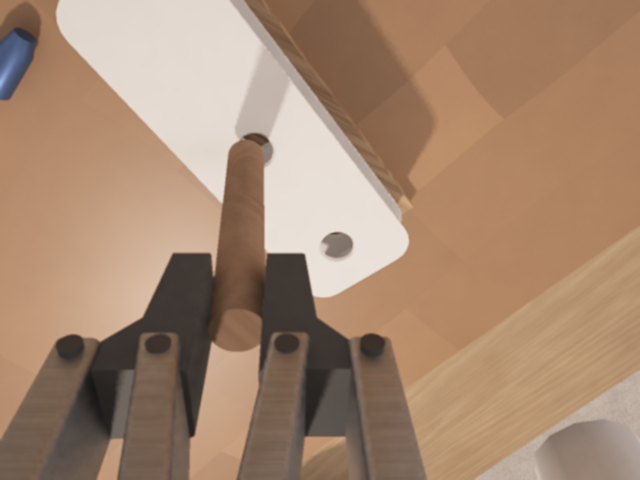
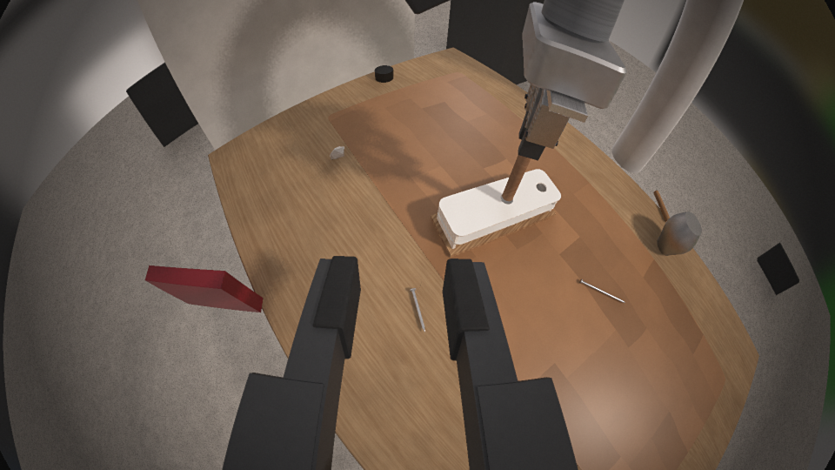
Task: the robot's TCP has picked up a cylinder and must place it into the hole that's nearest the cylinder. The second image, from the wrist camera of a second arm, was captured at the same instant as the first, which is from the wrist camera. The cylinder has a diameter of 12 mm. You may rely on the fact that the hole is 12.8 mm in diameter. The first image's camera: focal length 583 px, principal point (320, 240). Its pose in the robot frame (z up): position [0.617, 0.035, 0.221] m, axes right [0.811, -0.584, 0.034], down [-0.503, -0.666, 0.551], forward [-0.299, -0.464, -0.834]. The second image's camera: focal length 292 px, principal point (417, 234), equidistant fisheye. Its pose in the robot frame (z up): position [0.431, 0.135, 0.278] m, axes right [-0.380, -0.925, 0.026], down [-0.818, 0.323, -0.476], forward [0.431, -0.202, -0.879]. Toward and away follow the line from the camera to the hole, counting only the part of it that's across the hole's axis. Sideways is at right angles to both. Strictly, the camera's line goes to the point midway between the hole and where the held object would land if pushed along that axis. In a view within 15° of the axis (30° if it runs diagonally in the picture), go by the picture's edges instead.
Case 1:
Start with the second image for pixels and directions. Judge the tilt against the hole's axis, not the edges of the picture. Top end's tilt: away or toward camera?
away
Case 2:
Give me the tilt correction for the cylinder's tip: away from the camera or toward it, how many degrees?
Away from the camera, 3°
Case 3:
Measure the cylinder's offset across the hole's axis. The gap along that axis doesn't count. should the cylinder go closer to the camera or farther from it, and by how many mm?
farther from the camera, 2.6 mm
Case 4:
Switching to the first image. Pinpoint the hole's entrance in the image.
(254, 151)
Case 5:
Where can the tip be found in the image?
(246, 156)
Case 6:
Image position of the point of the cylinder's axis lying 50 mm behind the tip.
(241, 238)
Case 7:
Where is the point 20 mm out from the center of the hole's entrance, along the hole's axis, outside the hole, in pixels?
(250, 178)
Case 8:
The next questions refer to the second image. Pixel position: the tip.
(507, 196)
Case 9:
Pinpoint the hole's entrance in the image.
(506, 198)
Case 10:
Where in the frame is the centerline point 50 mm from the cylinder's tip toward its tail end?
(522, 162)
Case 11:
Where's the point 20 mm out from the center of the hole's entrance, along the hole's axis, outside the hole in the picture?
(512, 187)
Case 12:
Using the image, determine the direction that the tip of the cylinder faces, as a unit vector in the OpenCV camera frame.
[-0.04, 0.52, 0.85]
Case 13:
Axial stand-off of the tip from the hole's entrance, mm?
6.7 mm
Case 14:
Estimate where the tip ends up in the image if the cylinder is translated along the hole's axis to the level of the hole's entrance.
(505, 200)
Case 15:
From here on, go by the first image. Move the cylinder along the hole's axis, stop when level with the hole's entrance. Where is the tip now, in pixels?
(247, 148)
